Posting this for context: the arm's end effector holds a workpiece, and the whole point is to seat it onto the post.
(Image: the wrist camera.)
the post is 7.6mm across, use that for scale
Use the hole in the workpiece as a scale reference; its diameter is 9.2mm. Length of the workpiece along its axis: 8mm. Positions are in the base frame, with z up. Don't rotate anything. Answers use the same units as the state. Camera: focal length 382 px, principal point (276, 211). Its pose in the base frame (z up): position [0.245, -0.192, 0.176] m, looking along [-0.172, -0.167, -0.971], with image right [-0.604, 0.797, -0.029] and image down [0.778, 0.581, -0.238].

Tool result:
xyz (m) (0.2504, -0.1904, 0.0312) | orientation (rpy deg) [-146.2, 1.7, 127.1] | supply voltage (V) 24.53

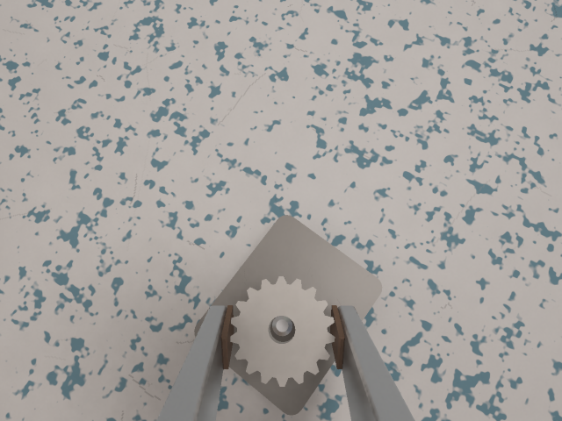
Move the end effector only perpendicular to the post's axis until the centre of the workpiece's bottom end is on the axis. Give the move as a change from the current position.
(-0.0004, -0.0007, 0.0000)

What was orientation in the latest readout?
[-146.2, 1.7, 127.1]
